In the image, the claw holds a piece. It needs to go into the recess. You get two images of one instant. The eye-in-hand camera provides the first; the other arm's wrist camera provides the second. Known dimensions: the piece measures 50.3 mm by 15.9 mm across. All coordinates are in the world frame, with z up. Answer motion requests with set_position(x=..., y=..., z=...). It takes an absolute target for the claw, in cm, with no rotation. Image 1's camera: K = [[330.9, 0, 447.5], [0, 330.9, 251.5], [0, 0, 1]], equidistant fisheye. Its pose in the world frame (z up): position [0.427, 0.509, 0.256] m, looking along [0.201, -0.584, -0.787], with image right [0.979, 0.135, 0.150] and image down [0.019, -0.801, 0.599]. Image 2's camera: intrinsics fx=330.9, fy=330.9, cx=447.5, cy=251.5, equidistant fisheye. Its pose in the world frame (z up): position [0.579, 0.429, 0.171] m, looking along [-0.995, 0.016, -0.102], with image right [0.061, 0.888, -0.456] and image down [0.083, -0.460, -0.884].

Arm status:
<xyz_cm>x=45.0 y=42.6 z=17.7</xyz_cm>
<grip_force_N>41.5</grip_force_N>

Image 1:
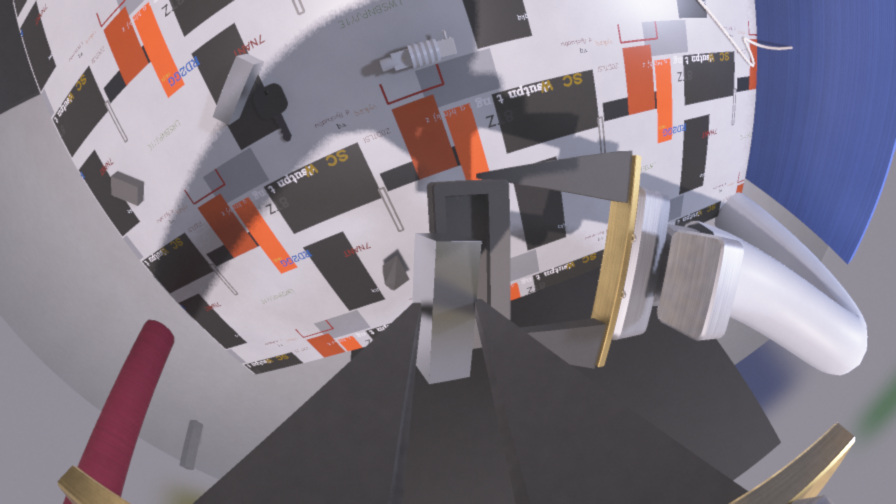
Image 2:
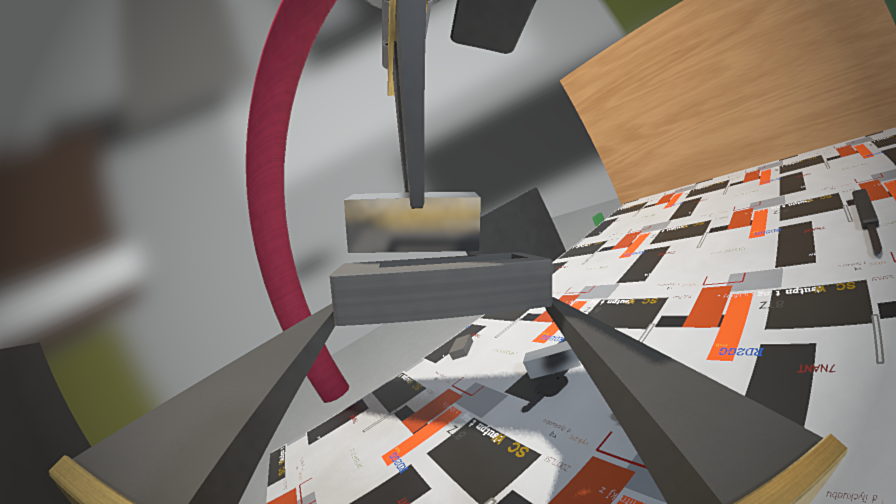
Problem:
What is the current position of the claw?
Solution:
x=45.0 y=42.6 z=17.7
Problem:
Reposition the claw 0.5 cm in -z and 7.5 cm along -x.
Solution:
set_position(x=37.5, y=42.6, z=17.2)
